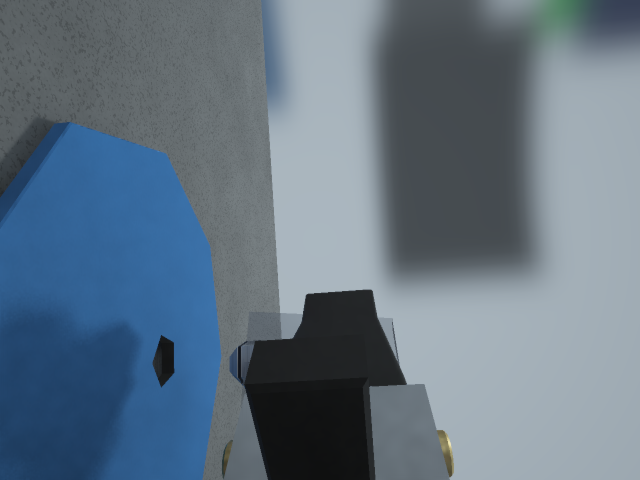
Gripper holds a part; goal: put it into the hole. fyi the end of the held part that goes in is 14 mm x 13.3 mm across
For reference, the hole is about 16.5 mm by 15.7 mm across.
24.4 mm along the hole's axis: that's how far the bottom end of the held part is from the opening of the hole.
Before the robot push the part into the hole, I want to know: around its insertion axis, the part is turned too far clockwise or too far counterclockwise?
Too far counterclockwise

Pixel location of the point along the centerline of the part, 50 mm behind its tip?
(396, 350)

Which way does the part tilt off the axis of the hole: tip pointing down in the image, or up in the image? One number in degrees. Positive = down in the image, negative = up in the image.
1.5

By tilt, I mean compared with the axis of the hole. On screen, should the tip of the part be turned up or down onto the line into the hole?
up

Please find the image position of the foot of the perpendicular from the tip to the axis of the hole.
(238, 355)

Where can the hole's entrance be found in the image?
(164, 360)

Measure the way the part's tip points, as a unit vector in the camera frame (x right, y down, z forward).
[-0.99, 0.11, 0.09]

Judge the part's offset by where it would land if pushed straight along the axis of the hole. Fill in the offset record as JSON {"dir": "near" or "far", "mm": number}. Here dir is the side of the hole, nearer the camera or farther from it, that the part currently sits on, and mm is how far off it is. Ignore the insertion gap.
{"dir": "near", "mm": 6.2}

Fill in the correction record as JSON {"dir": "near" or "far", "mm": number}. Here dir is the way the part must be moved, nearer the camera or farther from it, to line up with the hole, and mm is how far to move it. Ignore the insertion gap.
{"dir": "far", "mm": 6.2}

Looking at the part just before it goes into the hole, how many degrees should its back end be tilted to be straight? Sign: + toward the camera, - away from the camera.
-1.6°

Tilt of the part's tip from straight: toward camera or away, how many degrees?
Away, 1.6°

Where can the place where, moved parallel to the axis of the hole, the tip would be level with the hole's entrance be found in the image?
(155, 369)

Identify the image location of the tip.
(232, 364)

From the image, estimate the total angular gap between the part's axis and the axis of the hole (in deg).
2.2°
